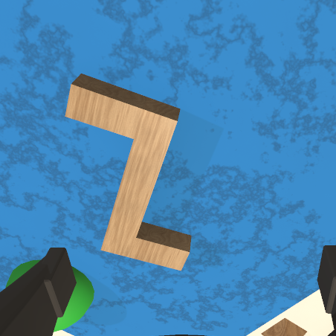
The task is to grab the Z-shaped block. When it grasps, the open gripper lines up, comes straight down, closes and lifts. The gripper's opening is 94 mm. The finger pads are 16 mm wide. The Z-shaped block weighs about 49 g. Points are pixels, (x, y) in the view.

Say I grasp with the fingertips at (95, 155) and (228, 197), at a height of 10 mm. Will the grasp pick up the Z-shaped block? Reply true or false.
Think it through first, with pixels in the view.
Way in: clear.
The fingers overlap it by 9 mm from their tips.
Width at the pads: 21 mm
Once gripped, the pads press on it head-on.
Weight: about 49 g
Center of mass: (137, 184), 13 mm horizontally from the middle of where it's gripped
The pads can hold that.
Answer: true
